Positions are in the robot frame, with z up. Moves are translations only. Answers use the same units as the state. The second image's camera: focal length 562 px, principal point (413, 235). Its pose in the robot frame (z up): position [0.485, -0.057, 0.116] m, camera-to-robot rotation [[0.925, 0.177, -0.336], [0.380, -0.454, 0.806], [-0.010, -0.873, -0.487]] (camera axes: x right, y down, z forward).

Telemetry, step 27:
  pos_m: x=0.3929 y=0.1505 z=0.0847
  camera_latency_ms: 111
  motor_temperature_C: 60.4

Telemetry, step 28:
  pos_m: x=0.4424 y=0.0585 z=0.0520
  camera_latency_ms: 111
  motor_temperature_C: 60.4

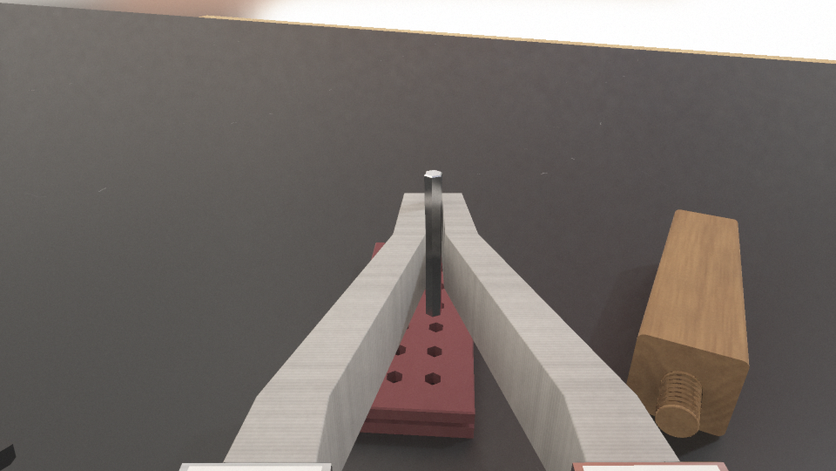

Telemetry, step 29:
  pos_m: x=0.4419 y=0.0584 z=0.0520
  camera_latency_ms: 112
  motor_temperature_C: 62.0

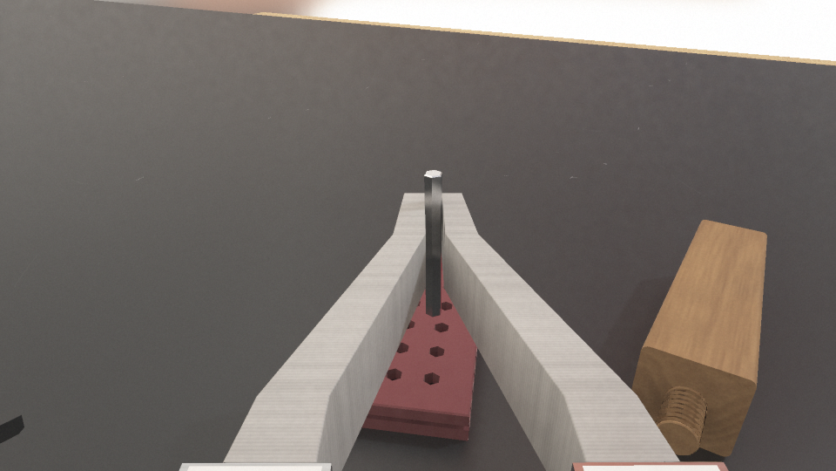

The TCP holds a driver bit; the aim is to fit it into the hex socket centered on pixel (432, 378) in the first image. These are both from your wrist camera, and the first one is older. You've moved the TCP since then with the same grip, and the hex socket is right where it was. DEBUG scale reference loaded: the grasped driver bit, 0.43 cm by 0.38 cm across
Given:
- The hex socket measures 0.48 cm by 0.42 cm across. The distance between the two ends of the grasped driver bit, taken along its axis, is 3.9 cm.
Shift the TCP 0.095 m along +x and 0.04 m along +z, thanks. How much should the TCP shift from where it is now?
x=0.0950 y=0.0000 z=0.0400
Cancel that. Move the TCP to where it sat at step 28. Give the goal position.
x=0.4424 y=0.0585 z=0.0520
